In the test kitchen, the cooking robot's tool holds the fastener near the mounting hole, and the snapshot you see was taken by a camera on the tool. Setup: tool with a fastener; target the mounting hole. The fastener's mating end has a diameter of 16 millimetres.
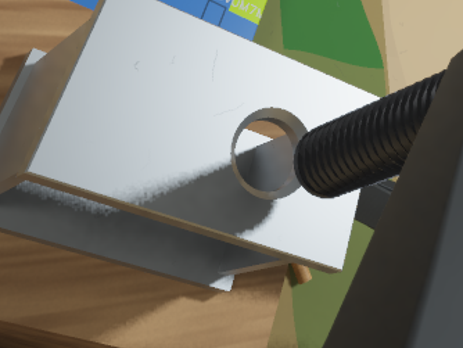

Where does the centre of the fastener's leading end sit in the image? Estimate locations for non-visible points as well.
(323,162)
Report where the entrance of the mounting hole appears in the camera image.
(273,152)
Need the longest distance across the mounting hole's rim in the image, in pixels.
75 px
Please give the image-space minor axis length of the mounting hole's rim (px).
66 px
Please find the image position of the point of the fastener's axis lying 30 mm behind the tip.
(400,132)
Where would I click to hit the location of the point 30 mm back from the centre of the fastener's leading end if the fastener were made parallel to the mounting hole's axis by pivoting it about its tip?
(401,136)
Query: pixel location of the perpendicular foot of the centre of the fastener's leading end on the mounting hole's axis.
(301,141)
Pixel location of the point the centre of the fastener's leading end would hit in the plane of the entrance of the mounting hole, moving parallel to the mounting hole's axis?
(295,172)
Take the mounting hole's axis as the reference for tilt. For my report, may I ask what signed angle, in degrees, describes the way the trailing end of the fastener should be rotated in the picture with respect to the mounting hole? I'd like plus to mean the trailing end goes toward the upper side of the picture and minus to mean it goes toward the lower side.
-2°
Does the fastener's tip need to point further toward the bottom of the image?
No
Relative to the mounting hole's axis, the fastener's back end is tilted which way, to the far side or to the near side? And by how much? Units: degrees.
0 degrees
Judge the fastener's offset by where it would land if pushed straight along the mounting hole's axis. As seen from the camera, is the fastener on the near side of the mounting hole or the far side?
far
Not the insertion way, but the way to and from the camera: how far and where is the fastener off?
4.0 mm too far from the camera
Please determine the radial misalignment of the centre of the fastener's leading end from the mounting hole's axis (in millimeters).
7.1 mm
